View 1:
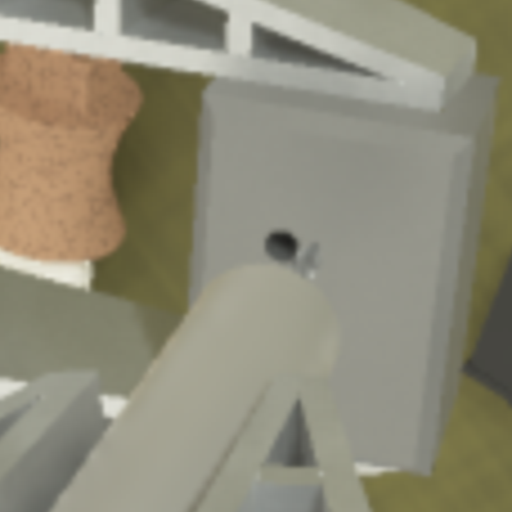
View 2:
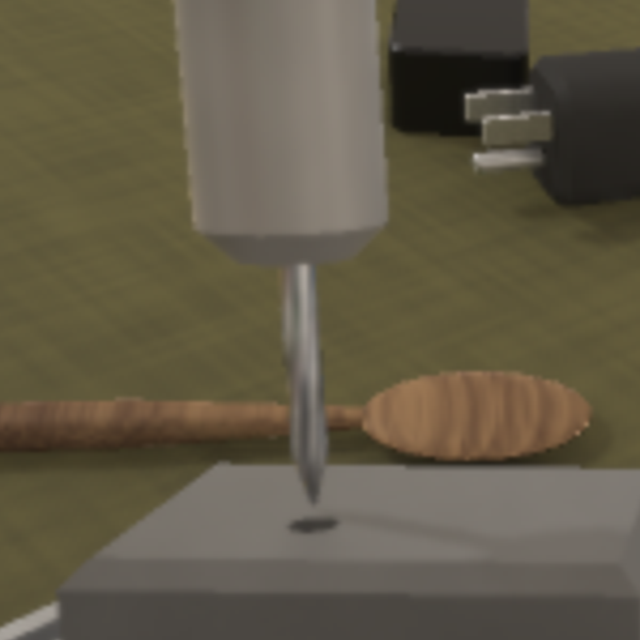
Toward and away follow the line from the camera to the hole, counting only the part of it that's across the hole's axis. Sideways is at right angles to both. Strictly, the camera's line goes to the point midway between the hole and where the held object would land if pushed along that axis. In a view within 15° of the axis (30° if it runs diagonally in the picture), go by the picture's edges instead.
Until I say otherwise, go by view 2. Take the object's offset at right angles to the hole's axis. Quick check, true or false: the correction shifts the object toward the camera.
True
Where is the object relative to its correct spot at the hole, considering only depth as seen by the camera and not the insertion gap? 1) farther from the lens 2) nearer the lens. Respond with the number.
1
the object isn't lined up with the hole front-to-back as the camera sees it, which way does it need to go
forward, toward the camera
